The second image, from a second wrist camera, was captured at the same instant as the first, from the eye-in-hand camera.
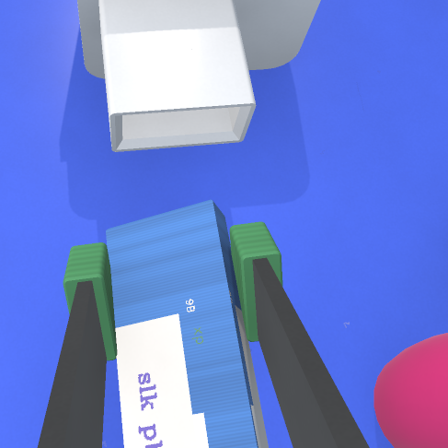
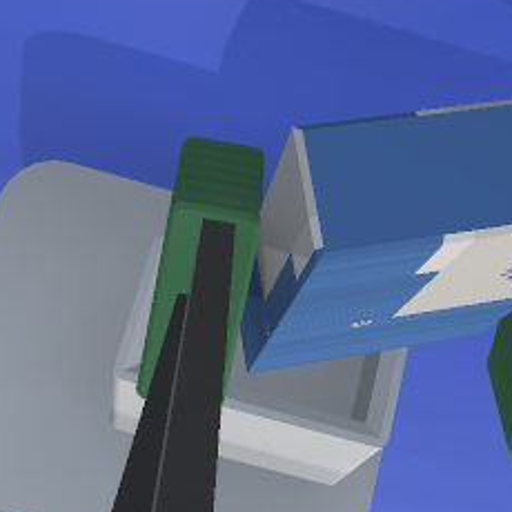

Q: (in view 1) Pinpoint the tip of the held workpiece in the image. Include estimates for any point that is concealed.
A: [165, 221]
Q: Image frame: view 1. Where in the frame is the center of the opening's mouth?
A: [181, 128]
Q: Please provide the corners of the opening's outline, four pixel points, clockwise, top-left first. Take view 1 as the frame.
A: [122, 119], [242, 110], [233, 137], [123, 145]
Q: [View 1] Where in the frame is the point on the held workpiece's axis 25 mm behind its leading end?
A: [178, 320]
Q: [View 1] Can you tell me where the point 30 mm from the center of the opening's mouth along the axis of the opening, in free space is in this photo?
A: [196, 234]
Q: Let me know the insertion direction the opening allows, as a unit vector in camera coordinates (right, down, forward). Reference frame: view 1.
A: [-0.12, -0.91, 0.39]
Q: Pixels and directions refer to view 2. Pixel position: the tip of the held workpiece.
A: [356, 309]
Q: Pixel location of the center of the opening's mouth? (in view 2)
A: [269, 340]
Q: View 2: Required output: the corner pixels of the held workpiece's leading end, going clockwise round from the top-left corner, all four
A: [237, 287], [457, 253], [473, 331], [250, 368]
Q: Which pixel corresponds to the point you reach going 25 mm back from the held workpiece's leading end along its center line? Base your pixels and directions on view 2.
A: [399, 261]
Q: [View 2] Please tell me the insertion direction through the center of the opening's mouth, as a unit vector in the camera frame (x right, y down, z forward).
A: [-0.19, 0.40, 0.90]
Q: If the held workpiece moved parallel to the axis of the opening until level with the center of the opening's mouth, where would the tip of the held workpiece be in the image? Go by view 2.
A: [321, 357]
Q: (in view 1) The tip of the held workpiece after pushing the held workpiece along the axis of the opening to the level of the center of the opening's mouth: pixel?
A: [153, 130]
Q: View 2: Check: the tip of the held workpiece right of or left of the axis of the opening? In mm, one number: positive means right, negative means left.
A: 7.1
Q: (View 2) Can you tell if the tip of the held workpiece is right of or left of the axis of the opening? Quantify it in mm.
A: 7.1 mm right
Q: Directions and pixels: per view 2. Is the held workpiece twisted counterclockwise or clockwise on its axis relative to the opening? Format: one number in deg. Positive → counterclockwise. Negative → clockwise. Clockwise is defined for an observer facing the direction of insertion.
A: 24
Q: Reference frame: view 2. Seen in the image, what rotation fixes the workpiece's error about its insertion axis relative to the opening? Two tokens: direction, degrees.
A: clockwise 24
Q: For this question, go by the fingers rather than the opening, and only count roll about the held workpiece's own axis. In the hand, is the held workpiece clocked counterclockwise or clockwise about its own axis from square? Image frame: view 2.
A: Counterclockwise
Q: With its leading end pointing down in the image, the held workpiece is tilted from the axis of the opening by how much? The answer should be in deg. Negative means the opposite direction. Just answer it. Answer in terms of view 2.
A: -4
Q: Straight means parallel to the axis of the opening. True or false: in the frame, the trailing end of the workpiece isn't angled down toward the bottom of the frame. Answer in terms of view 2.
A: False
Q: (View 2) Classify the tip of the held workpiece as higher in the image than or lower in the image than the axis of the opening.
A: Lower
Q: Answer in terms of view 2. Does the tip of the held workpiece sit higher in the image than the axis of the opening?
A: No
